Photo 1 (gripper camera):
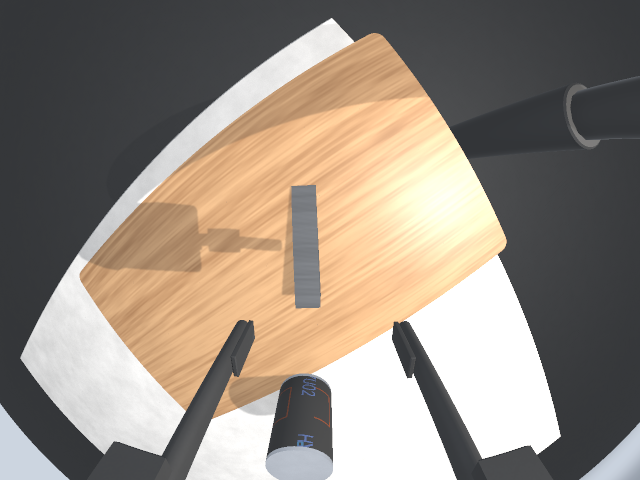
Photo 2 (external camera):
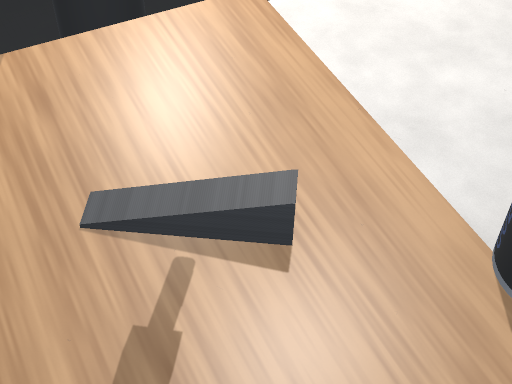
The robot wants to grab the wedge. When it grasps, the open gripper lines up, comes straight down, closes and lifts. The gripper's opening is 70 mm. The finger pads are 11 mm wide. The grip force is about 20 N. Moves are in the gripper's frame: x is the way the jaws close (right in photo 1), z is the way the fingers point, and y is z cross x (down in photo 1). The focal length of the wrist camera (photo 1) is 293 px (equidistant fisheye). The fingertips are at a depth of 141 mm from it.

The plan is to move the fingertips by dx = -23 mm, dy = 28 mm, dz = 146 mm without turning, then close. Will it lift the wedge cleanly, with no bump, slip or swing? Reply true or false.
true

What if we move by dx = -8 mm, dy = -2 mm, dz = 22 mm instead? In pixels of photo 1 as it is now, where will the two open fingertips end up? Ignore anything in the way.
(248, 308) and (370, 309)

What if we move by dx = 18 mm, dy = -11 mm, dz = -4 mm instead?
(288, 314) and (432, 312)
